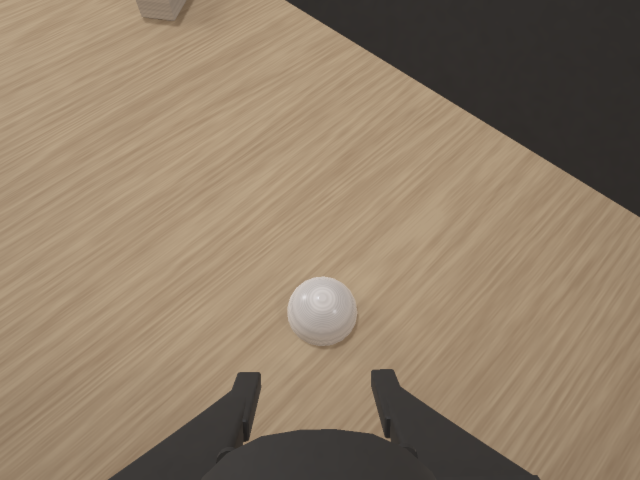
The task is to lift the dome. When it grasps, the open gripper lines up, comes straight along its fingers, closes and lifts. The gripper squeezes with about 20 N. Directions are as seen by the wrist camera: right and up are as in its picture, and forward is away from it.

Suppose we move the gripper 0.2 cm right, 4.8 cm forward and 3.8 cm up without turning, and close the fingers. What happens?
The fingers miss it, and close on air.

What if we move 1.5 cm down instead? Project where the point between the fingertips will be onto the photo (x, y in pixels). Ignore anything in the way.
[316, 420]

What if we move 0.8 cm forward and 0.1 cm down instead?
[316, 375]

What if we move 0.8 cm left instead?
[293, 379]

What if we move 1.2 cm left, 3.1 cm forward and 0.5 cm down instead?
[288, 368]

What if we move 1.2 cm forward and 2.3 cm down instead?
[316, 426]
